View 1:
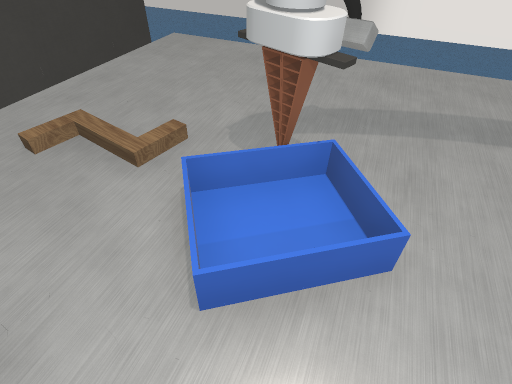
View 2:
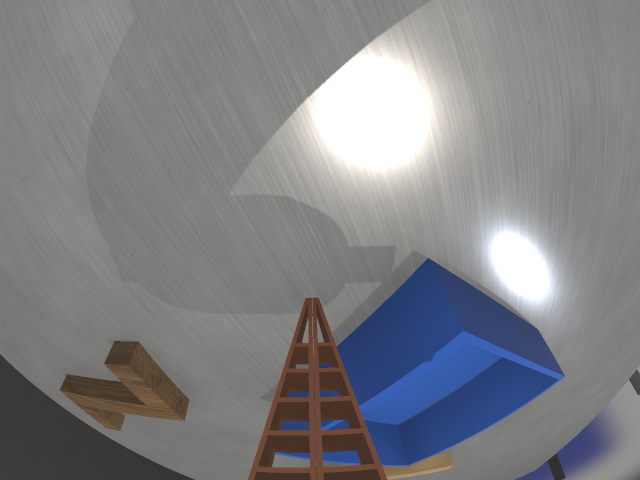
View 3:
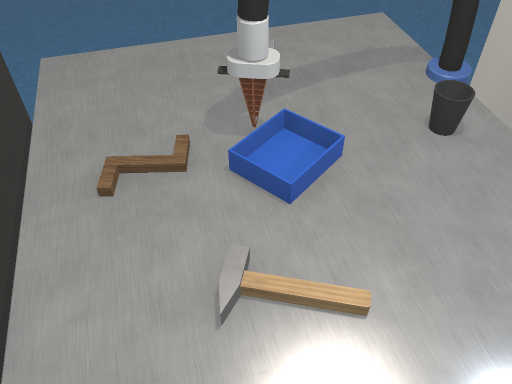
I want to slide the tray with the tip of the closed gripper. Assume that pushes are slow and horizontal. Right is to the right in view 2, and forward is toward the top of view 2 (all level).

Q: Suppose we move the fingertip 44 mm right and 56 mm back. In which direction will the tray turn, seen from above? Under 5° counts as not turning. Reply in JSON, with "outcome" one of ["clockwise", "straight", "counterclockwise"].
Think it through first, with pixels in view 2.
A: The push goes from [312, 304] to [389, 368].
In view 2, it goes mostly right.
The center of mass is at [416, 390]. Projected to the push's height, it's at [414, 386].
The push's line passes through the center of mass.
Pushing right, through the center of mass, slides it with almost no turn.
Answer: {"outcome": "straight"}

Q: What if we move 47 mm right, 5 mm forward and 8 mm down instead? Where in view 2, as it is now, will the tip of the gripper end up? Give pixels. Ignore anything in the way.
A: [414, 280]
